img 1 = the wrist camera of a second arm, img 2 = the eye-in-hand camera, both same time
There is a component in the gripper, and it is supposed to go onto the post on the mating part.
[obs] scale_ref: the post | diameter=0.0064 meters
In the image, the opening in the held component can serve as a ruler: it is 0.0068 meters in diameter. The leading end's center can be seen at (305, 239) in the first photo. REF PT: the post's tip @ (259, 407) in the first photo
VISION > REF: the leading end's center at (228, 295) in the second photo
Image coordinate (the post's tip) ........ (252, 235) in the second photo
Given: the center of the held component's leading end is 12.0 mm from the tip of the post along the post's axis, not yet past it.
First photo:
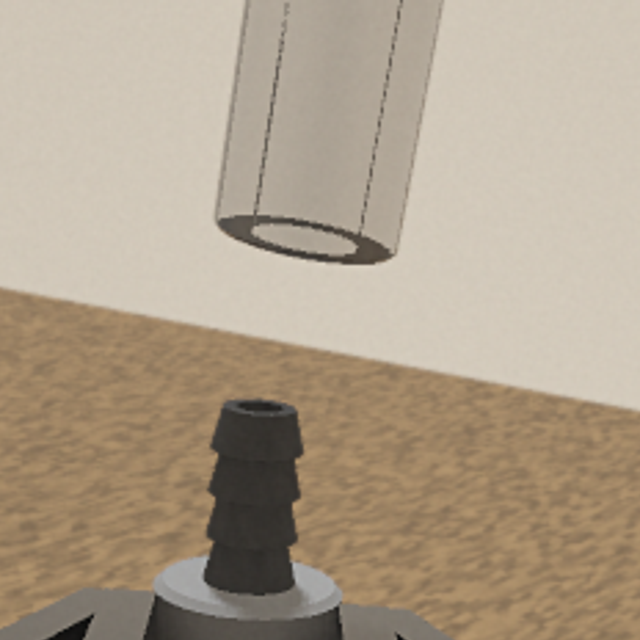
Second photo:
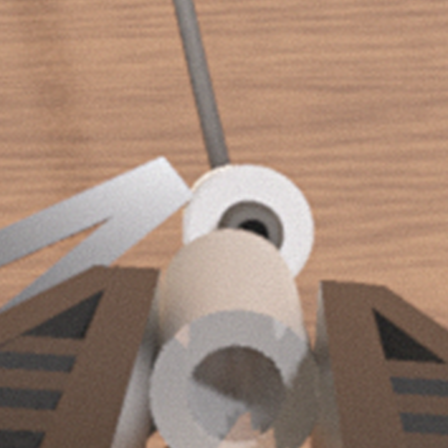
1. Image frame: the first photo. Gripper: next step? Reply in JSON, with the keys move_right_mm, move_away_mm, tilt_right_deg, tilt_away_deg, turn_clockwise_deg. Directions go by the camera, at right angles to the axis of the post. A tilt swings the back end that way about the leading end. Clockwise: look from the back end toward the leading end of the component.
{"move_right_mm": -2.2, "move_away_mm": 5.0, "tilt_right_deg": -5, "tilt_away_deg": 5, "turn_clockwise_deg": 0}
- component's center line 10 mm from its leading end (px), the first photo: (332, 76)
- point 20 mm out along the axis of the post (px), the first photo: (279, 98)
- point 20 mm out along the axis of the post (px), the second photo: (260, 243)
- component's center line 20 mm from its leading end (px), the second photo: (232, 344)
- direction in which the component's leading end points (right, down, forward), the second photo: [-0.11, -0.21, 0.97]
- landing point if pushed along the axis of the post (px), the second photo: (226, 286)
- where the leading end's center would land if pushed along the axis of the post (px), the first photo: (292, 426)
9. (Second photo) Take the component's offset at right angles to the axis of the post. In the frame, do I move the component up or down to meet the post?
up
